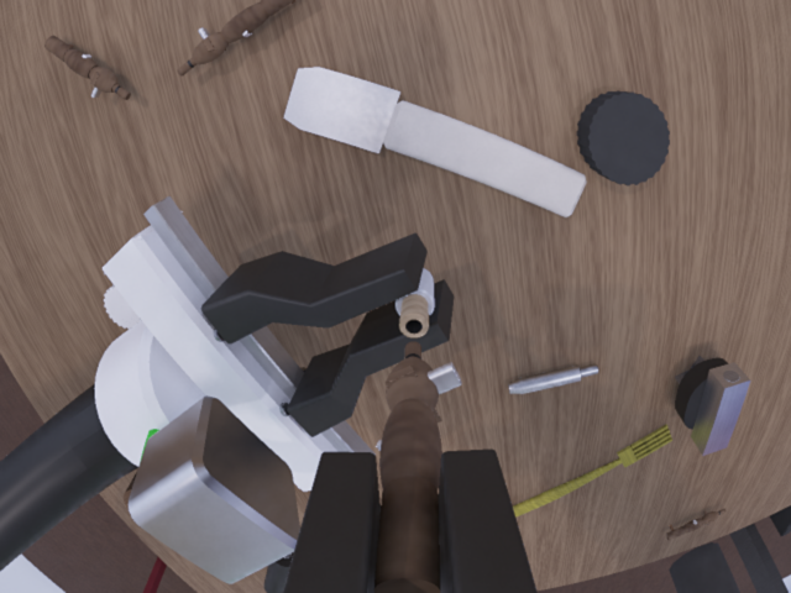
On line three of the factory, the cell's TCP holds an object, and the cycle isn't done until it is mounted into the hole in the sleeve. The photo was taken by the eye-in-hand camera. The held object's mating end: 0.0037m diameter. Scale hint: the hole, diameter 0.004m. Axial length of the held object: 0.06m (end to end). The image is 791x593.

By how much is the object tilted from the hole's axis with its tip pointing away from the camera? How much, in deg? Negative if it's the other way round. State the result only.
6.9

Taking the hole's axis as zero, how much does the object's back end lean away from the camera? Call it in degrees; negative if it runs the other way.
-6.9

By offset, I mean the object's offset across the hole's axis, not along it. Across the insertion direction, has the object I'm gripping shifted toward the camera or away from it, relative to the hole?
It has shifted away from the camera.

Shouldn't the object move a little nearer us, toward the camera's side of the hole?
Yes

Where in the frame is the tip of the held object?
(413, 348)

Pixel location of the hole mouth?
(413, 326)

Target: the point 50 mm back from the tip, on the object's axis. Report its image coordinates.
(409, 528)

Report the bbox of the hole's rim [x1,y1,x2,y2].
[405, 319, 422, 333]

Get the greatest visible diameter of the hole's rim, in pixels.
17 px

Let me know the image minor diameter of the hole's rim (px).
15 px

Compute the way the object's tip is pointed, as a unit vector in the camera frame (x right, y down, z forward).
[0.04, -0.36, 0.93]

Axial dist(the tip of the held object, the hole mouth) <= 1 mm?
no

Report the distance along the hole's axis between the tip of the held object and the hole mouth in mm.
7 mm

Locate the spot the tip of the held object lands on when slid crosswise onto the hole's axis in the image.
(413, 342)

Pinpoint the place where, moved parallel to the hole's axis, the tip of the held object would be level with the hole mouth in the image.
(414, 332)

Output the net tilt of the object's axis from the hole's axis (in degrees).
7.0°
